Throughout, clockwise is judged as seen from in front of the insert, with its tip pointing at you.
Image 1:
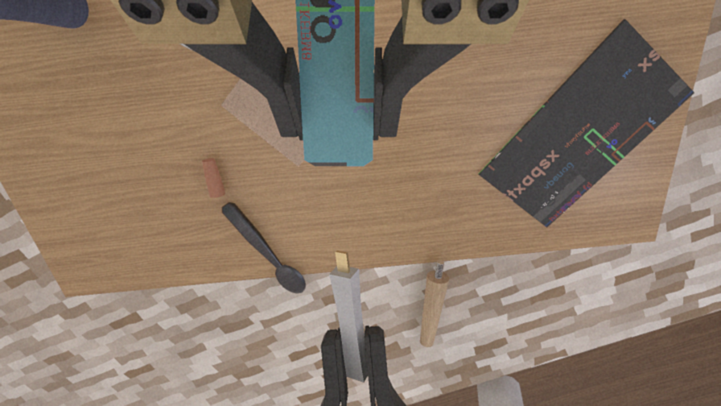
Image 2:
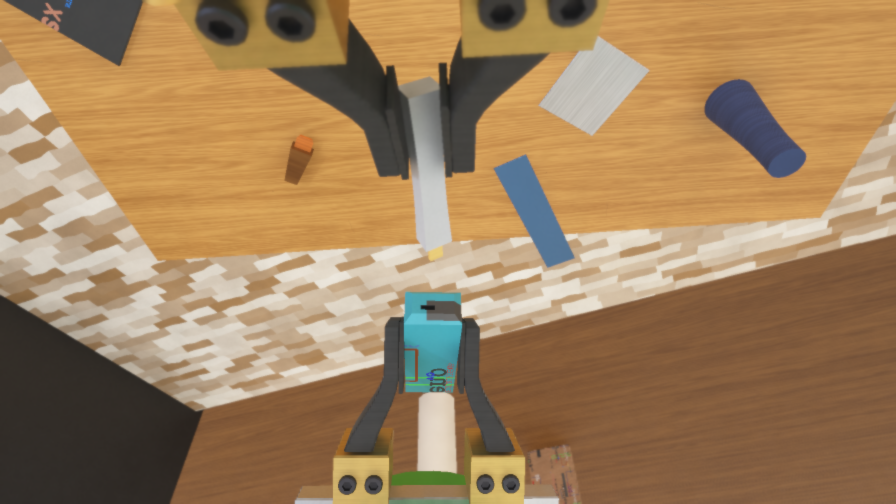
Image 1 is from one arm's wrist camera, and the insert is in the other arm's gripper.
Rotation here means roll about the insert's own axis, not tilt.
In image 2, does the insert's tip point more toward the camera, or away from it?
Away

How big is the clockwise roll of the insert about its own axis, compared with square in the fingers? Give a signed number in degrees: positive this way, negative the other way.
27.1

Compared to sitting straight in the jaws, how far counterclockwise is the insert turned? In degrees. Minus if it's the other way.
-27.1

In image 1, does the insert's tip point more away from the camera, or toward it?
Toward
